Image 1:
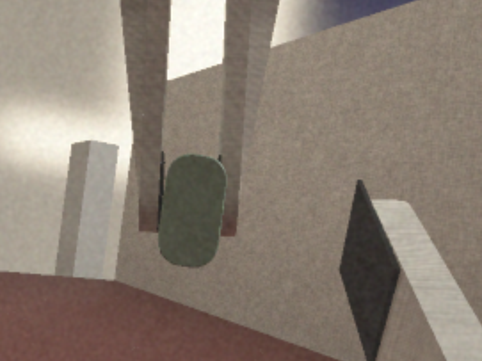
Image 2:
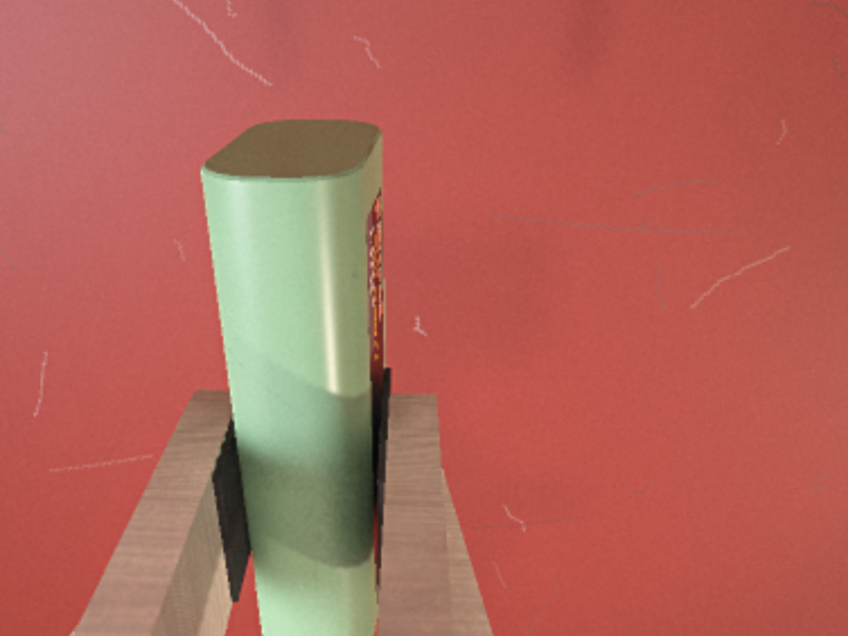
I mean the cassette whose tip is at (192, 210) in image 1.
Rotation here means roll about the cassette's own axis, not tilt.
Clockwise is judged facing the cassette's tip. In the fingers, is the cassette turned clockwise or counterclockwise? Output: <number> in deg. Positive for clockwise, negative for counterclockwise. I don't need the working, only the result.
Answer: 4.5

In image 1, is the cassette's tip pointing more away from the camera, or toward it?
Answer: toward
